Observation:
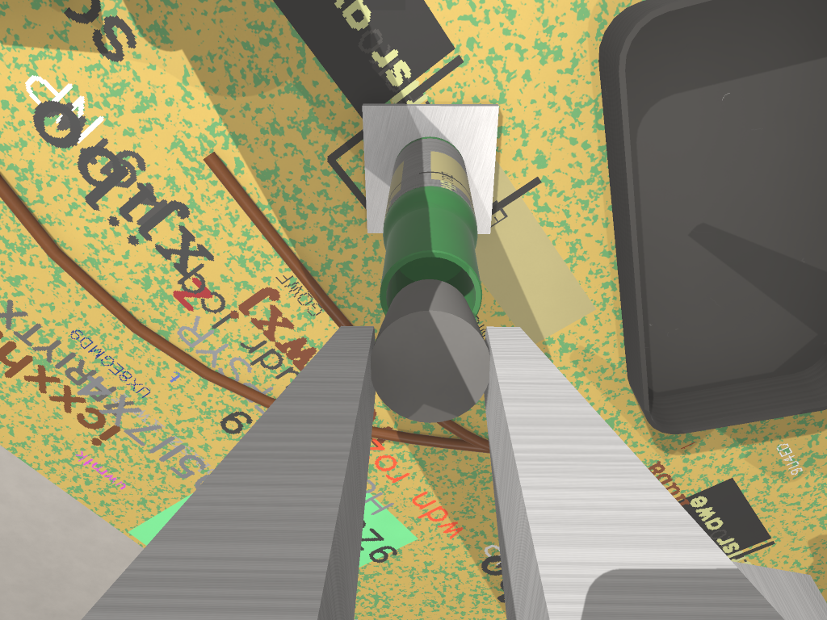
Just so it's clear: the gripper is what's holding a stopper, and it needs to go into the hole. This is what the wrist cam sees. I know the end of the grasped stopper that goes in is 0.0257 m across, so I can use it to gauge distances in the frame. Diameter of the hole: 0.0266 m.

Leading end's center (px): (429, 319)
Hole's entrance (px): (430, 297)
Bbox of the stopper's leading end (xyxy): [388, 279, 470, 357]
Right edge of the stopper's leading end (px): (470, 319)
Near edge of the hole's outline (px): (430, 257)
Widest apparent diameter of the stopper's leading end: 83 px
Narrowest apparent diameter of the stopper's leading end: 78 px
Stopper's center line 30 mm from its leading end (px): (430, 359)
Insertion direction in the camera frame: [0.02, -0.49, 0.87]
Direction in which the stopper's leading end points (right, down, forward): [0.02, -0.30, 0.95]
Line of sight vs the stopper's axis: 18 degrees
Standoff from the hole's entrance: 11.3 mm
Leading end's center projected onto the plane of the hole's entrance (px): (429, 300)
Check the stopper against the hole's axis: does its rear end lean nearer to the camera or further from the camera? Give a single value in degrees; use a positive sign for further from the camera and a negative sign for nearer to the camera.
-12
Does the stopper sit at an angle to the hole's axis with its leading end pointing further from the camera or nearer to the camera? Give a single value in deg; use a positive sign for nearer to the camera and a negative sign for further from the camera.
-12
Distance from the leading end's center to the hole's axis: 0.9 mm
